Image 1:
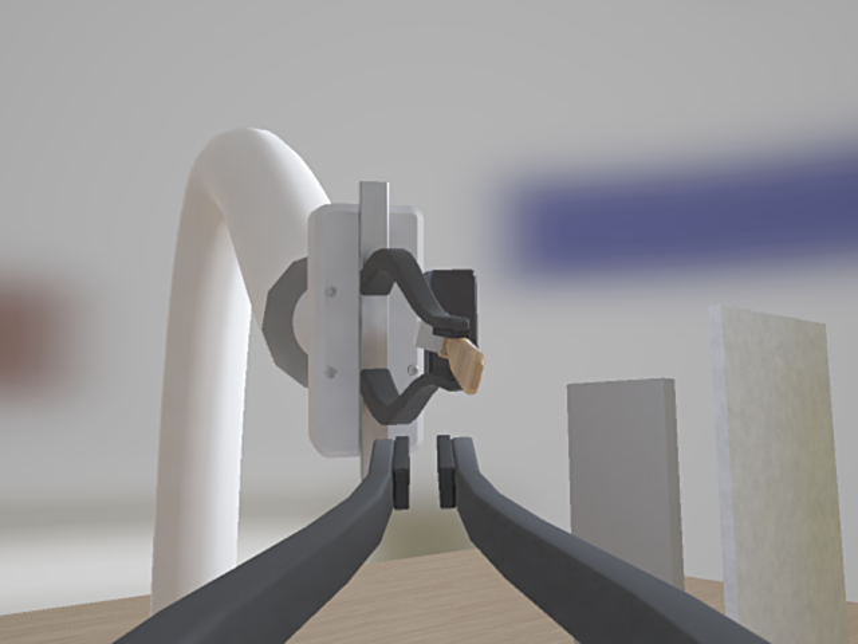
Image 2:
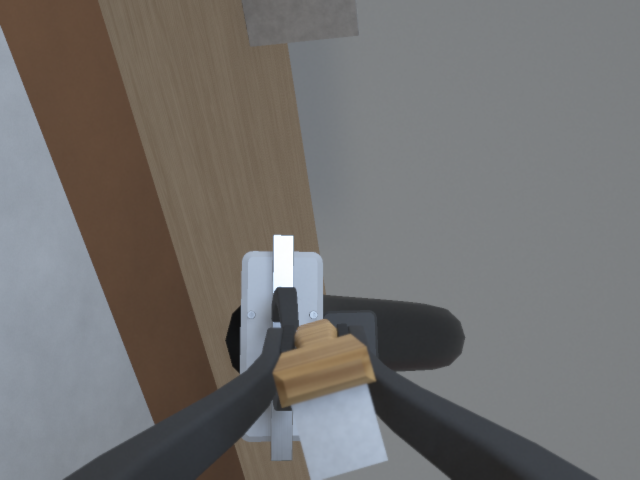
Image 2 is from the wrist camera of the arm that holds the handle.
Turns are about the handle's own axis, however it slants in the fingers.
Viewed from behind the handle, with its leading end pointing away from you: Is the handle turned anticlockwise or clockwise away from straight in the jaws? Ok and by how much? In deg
14° anticlockwise

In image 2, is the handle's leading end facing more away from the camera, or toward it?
away
